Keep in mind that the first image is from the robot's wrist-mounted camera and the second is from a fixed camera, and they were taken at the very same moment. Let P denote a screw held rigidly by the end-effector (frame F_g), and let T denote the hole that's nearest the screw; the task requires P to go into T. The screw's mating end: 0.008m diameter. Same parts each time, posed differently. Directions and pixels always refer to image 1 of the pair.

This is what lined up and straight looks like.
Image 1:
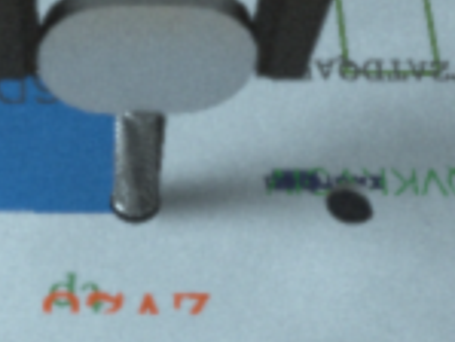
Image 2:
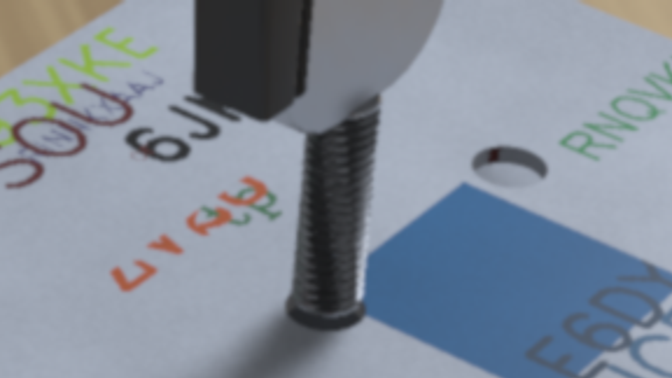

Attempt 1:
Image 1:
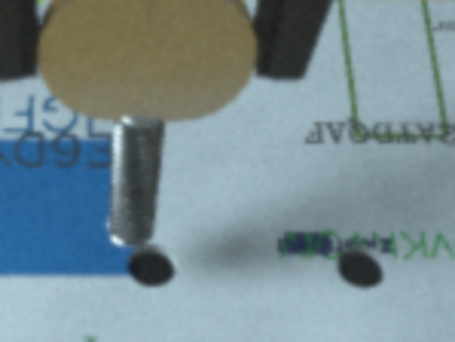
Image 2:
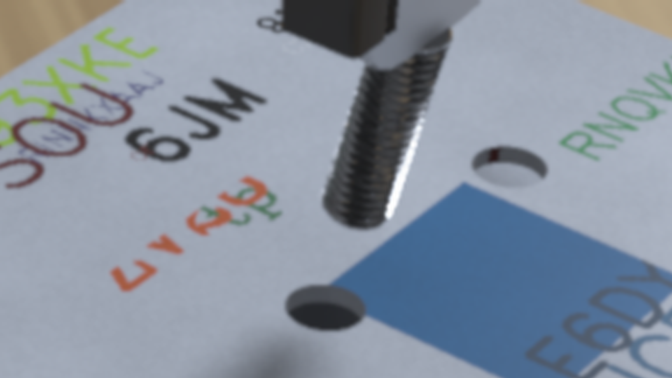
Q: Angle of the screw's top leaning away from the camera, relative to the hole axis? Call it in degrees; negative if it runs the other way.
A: 13

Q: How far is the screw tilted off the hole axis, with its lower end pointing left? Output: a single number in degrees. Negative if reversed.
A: 0

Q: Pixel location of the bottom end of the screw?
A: [131, 232]

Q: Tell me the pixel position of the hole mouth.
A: [151, 265]

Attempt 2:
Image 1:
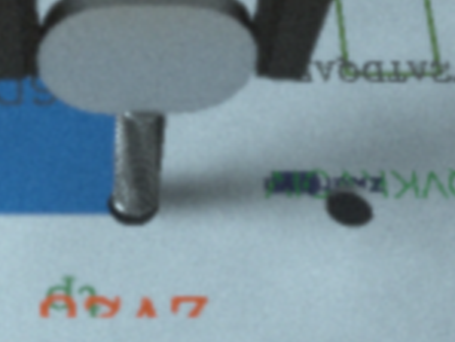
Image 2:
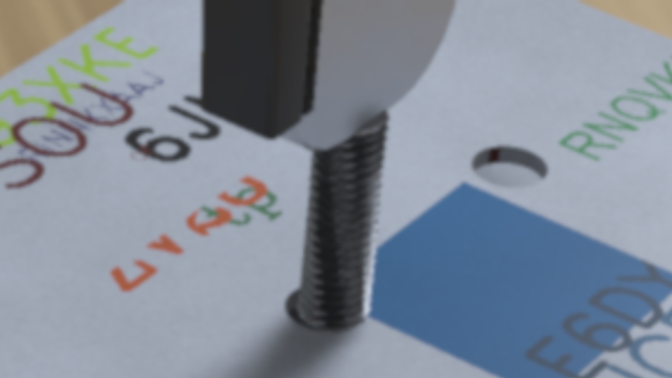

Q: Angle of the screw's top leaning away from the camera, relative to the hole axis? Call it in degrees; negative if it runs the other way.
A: 0

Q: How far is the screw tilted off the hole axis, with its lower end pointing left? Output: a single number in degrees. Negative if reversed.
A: 0

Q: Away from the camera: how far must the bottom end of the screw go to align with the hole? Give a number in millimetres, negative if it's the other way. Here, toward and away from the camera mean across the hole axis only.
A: -1.4

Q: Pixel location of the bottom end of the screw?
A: [135, 197]

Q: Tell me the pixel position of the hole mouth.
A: [133, 204]

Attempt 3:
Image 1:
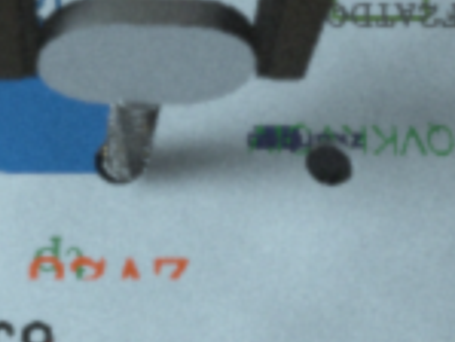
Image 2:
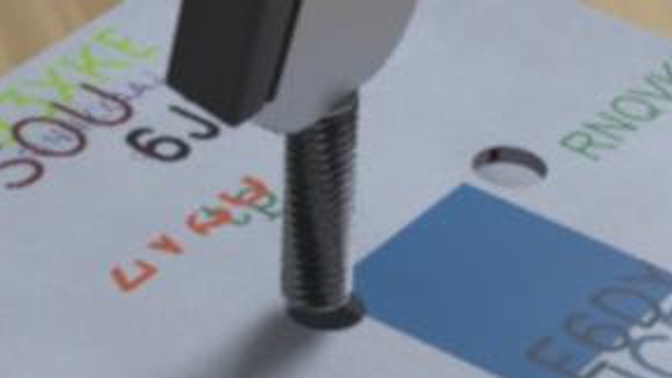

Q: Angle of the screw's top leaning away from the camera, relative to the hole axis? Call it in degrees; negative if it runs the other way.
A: -1

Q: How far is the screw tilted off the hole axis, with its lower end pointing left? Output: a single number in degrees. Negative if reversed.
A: 3

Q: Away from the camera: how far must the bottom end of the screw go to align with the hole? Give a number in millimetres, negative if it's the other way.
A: 0.8

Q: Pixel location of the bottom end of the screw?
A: [124, 160]

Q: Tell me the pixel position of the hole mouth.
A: [119, 161]

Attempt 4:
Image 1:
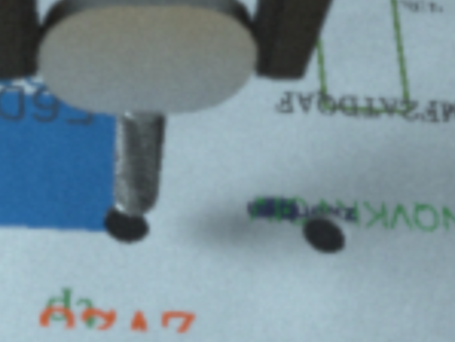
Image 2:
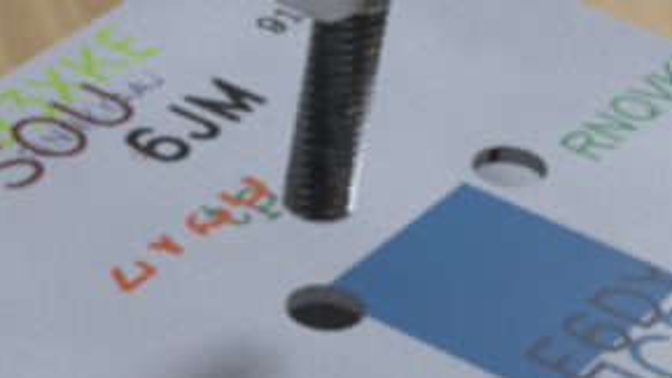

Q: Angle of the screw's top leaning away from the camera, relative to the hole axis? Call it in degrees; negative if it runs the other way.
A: 1

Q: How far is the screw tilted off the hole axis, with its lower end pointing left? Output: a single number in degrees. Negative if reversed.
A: -5

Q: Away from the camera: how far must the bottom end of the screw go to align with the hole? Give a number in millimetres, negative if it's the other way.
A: 2.4

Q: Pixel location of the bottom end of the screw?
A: [135, 197]

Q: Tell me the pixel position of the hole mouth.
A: [127, 222]
